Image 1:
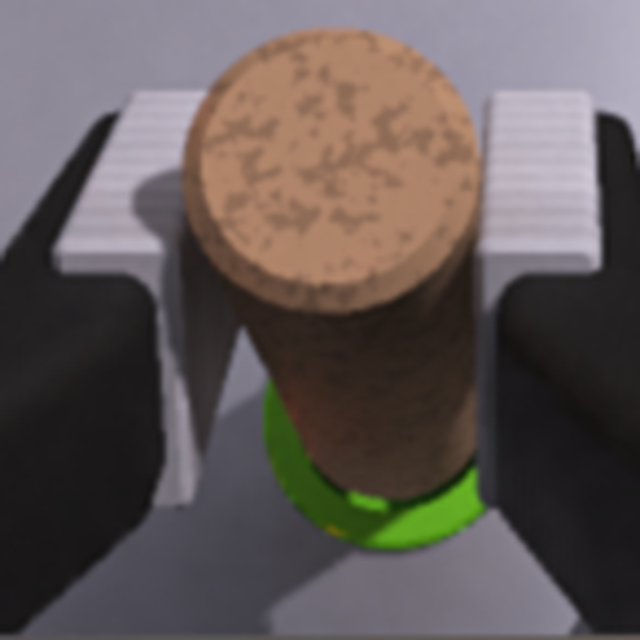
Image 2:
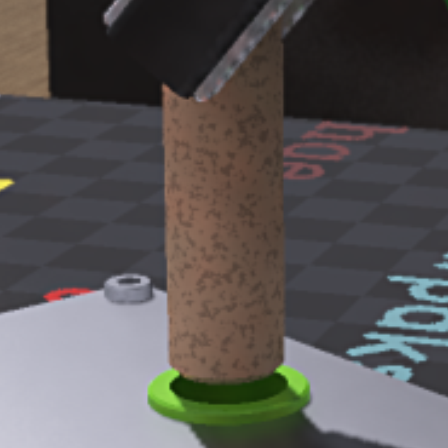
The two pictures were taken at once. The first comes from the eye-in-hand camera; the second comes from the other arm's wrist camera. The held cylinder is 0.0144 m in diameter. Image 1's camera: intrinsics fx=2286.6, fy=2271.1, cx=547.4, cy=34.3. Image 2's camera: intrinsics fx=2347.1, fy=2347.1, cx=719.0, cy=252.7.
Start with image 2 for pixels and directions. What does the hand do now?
It's lined up and straight, so guide it straight in.
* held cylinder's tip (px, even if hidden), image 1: [391, 406]
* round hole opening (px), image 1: [394, 413]
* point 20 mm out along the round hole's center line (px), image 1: [380, 362]
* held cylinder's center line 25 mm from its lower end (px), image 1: [374, 338]
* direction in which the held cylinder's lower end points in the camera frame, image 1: [-0.02, 0.33, 0.94]
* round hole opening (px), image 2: [229, 384]
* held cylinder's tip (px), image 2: [227, 367]
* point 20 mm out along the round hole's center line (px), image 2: [226, 232]
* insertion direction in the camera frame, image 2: [-0.04, 0.96, 0.28]
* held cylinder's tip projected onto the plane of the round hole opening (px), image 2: [227, 384]
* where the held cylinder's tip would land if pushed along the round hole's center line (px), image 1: [392, 411]
